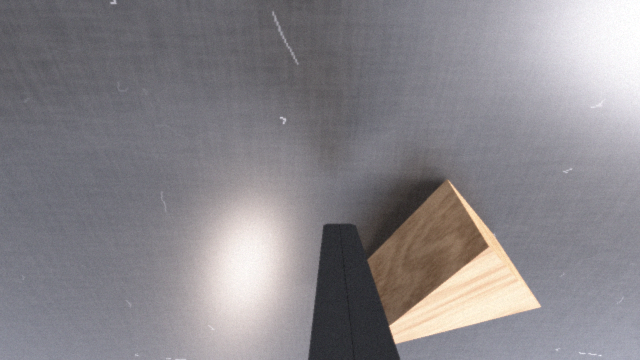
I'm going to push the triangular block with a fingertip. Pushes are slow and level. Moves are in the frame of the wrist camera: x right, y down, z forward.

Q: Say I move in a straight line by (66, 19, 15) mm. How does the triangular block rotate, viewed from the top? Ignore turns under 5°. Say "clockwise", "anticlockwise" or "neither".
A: clockwise

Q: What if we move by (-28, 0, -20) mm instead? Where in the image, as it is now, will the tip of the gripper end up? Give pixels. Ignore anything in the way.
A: (242, 241)

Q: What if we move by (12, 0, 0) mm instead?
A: (372, 229)

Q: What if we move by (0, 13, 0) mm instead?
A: (338, 267)

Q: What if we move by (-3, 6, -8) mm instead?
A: (330, 252)

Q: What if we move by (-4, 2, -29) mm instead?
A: (327, 254)

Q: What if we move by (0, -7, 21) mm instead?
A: (335, 204)
